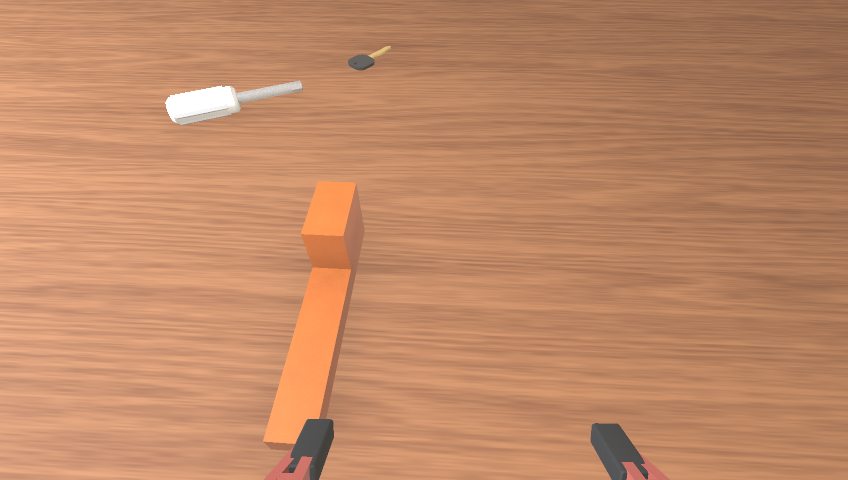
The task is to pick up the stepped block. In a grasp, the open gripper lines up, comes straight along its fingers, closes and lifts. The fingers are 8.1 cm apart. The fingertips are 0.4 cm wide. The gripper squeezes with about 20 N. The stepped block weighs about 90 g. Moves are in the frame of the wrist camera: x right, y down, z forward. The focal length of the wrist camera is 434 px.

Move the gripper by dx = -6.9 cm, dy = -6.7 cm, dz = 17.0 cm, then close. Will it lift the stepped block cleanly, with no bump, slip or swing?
Yes

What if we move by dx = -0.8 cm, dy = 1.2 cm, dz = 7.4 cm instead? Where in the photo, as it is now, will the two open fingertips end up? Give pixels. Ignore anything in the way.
(348, 386) and (514, 389)

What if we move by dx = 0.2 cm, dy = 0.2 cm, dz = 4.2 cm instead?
(360, 389) and (557, 392)

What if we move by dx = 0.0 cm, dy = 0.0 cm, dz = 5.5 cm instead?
(359, 375) and (542, 377)

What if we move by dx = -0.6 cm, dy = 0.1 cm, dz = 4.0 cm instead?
(339, 388) and (537, 391)
